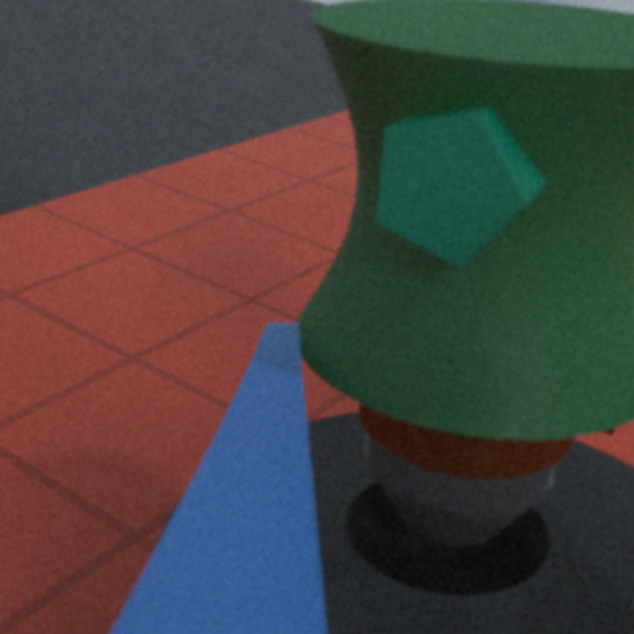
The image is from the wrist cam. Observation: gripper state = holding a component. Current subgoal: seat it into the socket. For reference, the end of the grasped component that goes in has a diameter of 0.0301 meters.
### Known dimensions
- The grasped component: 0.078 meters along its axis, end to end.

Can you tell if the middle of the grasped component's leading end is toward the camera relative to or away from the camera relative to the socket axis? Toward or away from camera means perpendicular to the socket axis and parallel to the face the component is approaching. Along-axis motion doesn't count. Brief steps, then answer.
Tip at (449, 514), socket at (446, 526)
Gap along the axis ≈ 0.5 mm
Pushed straight in, it lands at (449, 516)
Its miss has a component of 10.8 px away from the camera
Scale that way ≈ 3.66 px/mm
Offset = 10.8 / 3.66 = 3.0 mm
Answer: away
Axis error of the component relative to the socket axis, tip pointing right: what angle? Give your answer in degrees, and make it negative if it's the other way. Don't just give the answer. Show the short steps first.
Tip at (449, 514)
50 mm back along its center line: (492, 229)
If it were straight, that would be at (479, 229)
The difference has a component of 13.1 px right
At about 7.13 px/mm, that's 13.1 / 7.13 = 1.8 mm
Its back end leans asin(1.8 / 50) = 2° that way, so its tip points left
Answer: -2
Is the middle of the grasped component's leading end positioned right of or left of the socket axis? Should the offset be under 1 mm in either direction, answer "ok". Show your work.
Tip at (449, 514), socket at (446, 526)
Gap along the axis ≈ 0.5 mm
Pushed straight in, it lands at (449, 516)
Its miss has a component of 2.0 px right
Scale that way ≈ 6.18 px/mm
Offset = 2.0 / 6.18 = 0.3 mm
Answer: ok
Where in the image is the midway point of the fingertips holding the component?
(470, 341)
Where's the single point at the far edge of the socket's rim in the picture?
(452, 471)
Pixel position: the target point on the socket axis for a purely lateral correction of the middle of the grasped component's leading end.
(446, 524)
